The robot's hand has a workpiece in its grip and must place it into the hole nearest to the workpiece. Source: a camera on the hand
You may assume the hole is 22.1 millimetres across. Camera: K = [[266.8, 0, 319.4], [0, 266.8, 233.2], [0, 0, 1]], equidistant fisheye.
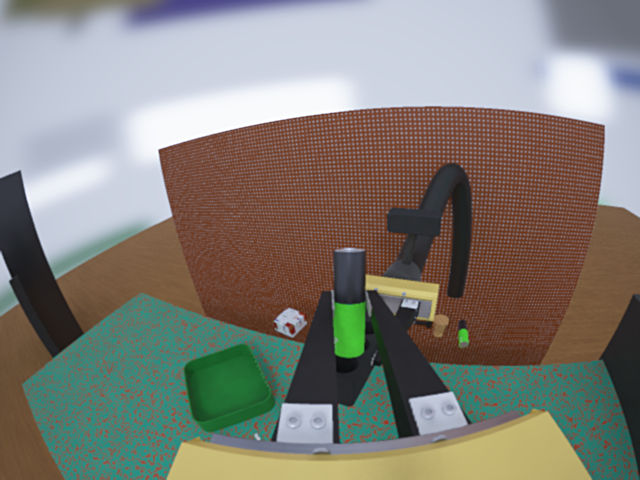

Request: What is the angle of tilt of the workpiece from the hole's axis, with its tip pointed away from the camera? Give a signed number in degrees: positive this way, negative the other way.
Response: -10.9
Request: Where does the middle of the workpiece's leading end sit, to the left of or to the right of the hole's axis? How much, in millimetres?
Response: Right, 3.3 mm
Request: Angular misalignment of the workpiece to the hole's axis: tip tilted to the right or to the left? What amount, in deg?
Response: Right, 1.2°
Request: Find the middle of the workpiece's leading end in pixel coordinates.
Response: (348, 350)
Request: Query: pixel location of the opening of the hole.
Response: (343, 363)
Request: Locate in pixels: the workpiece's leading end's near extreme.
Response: (348, 357)
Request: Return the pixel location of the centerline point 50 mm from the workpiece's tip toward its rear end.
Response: (349, 281)
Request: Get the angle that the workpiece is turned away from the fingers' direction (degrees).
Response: 104.8°
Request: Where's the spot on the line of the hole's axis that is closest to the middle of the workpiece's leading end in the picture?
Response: (343, 350)
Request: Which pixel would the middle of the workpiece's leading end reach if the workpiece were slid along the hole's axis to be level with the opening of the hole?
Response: (348, 363)
